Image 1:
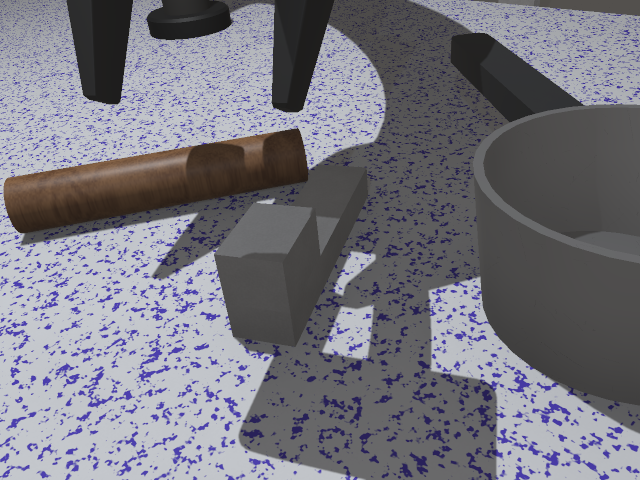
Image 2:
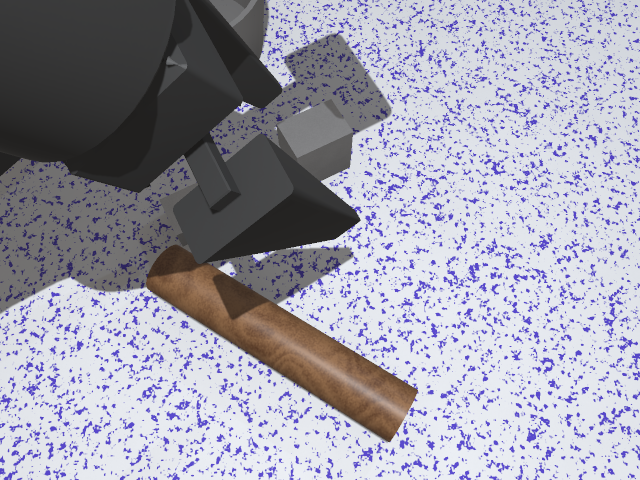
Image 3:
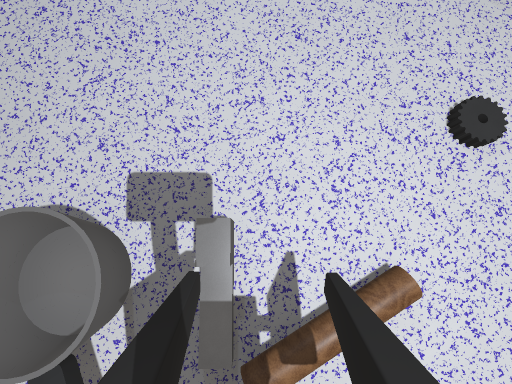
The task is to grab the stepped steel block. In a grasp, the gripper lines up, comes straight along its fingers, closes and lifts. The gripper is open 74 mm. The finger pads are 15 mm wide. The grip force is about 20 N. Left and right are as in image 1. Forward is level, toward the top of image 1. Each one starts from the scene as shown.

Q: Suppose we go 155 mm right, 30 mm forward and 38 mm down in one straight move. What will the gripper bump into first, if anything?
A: The pan

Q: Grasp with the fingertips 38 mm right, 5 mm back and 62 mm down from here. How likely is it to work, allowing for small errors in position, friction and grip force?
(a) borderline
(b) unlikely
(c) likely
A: c

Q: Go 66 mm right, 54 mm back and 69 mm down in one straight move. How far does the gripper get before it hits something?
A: About 77 mm

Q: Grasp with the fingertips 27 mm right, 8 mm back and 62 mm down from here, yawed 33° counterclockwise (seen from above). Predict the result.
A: It slips out of the fingers as they lift.

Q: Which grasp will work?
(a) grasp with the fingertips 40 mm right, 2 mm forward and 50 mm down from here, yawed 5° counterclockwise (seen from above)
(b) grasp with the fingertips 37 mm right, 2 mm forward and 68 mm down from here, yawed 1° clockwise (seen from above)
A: (b)

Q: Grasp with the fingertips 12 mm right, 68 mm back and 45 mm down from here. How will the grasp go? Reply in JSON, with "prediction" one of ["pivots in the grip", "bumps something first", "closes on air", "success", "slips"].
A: {"prediction": "closes on air"}

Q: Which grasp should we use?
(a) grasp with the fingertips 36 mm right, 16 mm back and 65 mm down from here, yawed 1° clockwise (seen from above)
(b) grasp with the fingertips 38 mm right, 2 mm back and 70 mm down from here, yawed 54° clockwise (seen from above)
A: (a)

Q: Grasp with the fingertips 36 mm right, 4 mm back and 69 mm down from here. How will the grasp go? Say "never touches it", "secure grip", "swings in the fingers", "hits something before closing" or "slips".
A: secure grip

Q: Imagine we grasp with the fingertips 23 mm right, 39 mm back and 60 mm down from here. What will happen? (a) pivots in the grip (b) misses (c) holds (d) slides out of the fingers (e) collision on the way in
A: c

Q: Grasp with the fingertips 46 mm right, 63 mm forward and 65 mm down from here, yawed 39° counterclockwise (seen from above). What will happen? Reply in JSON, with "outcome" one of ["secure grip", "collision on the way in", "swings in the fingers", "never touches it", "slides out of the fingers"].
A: {"outcome": "collision on the way in"}
